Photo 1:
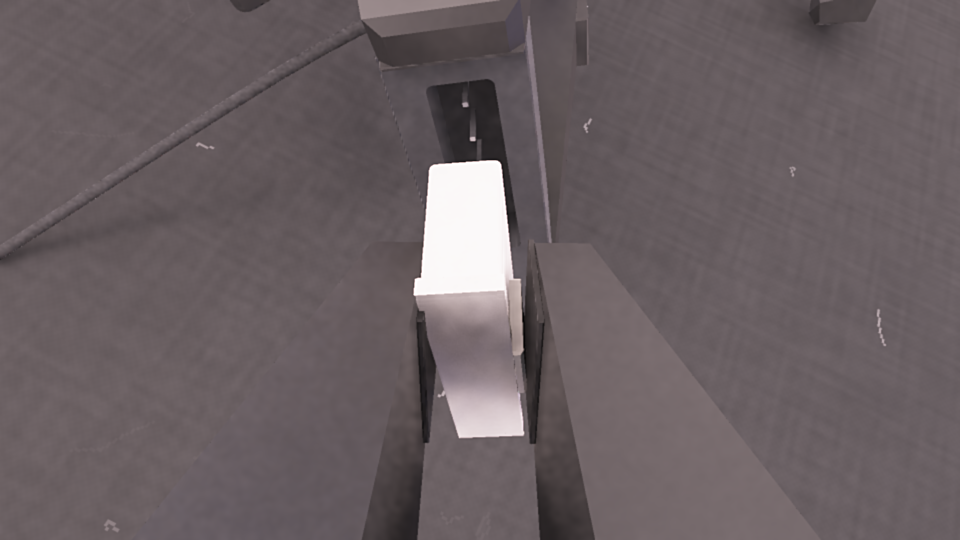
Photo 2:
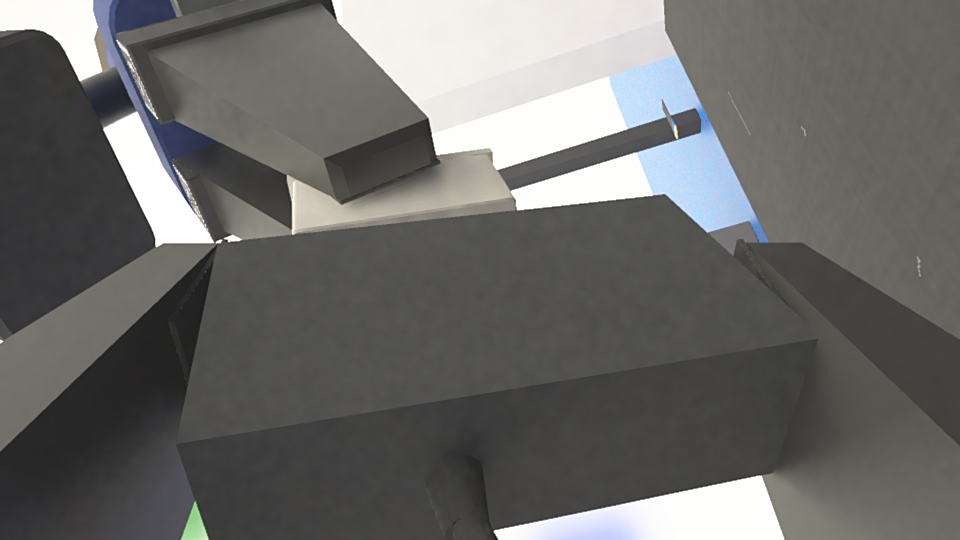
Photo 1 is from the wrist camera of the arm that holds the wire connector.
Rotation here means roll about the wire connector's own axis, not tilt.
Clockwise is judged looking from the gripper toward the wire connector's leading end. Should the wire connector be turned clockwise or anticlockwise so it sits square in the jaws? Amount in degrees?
Clockwise, 6°
